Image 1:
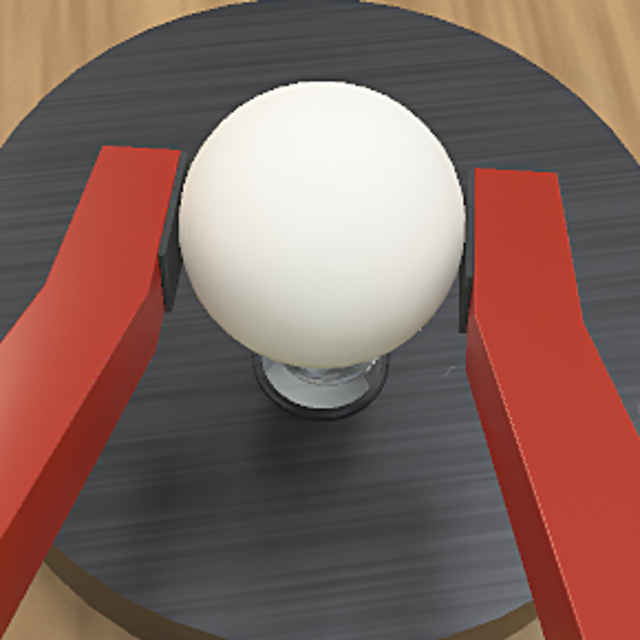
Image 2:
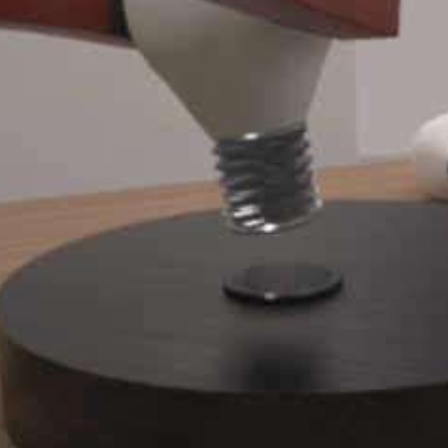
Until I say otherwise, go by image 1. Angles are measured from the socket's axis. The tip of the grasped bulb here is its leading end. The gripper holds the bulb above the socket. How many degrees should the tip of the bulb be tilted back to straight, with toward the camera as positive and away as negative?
+8°
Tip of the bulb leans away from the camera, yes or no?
Yes
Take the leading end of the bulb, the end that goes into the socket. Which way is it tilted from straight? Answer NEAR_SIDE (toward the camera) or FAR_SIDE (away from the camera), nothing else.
FAR_SIDE
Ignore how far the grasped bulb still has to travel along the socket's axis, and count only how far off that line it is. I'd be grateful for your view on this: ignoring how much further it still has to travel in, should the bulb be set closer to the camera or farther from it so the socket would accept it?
farther
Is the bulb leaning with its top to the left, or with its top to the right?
Top to the left
